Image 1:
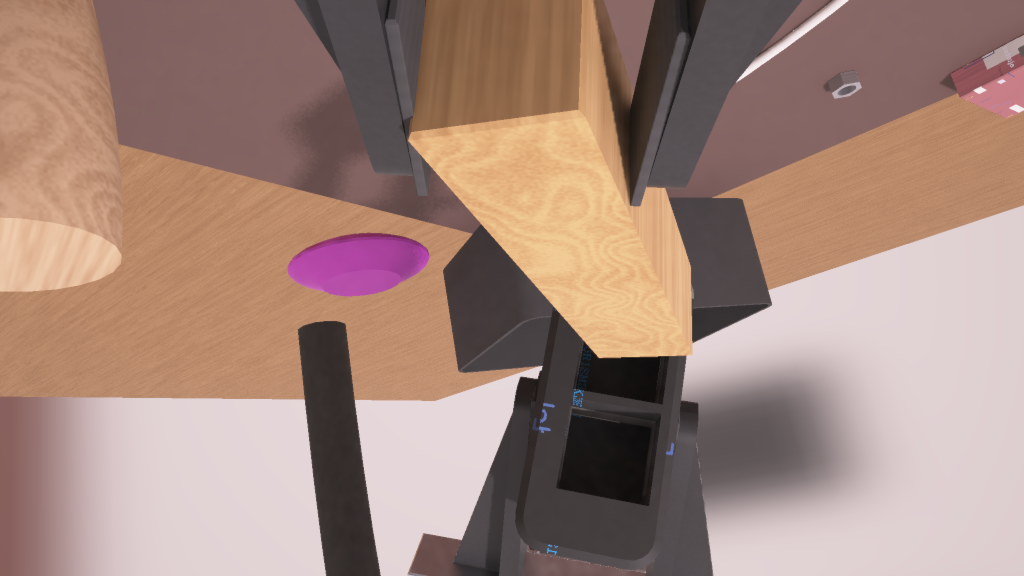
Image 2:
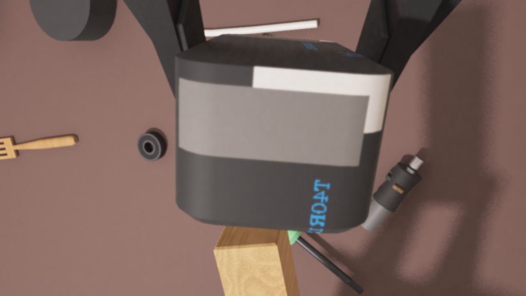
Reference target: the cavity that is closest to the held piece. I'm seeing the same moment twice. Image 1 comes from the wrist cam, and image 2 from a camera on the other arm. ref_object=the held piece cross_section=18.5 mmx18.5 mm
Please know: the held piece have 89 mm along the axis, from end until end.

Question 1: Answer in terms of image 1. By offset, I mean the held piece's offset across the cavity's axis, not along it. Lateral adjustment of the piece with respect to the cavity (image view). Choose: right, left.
Left
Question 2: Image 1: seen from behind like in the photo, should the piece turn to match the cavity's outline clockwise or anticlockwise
clockwise
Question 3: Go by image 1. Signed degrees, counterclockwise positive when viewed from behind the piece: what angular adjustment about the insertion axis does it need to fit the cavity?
-8
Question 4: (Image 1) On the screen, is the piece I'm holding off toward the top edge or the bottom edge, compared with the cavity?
top
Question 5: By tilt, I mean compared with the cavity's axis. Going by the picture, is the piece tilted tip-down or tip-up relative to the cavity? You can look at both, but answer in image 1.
tip-down
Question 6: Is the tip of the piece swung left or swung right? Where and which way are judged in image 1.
It's swung right.
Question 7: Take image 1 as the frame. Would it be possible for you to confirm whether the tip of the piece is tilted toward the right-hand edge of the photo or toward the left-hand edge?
It is tilted toward the right-hand edge.
